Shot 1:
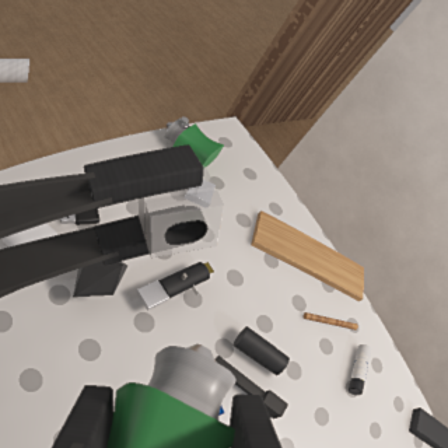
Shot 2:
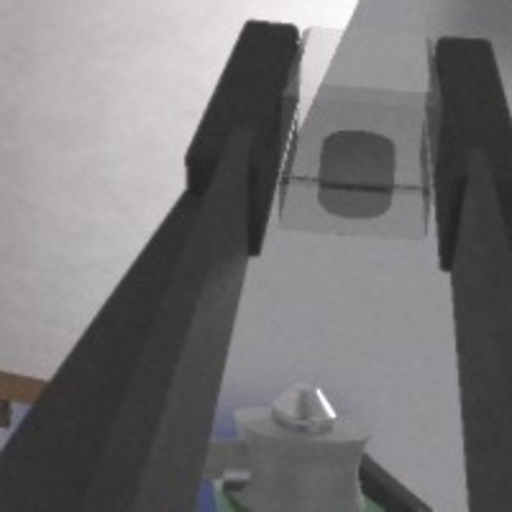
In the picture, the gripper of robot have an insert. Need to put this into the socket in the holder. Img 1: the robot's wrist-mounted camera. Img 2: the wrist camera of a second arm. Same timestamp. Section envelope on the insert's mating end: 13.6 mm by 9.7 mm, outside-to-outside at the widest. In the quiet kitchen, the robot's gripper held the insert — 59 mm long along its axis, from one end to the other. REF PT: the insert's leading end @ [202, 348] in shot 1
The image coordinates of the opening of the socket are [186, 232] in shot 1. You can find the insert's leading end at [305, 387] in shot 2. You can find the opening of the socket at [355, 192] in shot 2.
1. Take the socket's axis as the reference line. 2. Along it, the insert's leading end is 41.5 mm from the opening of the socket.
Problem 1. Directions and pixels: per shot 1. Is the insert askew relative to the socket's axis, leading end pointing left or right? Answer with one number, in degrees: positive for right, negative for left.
35

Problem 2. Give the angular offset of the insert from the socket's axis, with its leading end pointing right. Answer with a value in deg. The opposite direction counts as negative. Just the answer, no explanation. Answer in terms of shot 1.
35

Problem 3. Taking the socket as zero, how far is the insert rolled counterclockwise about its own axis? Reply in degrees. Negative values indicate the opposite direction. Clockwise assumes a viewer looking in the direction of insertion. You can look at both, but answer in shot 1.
-23

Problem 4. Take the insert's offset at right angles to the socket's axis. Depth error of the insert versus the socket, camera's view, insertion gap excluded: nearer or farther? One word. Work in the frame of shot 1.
farther

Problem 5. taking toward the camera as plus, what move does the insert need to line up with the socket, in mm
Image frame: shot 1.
+4.8 mm

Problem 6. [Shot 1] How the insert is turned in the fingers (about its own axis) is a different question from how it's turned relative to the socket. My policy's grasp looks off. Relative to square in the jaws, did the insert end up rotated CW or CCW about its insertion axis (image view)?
CW

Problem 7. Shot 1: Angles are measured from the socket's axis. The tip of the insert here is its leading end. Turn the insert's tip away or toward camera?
toward

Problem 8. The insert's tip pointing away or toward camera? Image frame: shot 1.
away
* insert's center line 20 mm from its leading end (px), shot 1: [179, 407]
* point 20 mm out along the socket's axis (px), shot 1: [202, 277]
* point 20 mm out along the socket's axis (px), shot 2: [348, 285]
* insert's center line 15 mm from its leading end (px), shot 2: [298, 460]
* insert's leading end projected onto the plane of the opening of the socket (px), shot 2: [311, 208]
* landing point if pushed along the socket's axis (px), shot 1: [169, 247]
